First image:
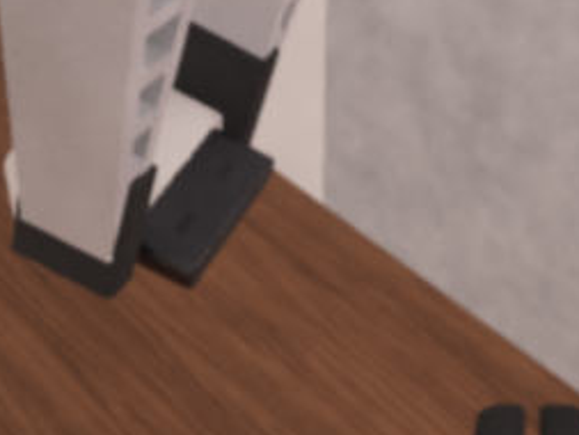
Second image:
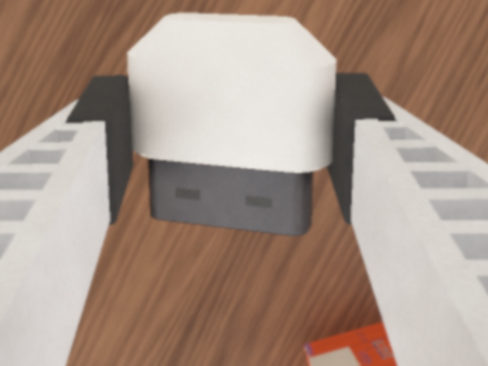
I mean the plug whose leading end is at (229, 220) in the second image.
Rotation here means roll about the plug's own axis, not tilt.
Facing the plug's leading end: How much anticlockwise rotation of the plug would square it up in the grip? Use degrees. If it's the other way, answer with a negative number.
-17
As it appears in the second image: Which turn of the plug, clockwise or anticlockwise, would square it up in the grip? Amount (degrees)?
anticlockwise, 17°
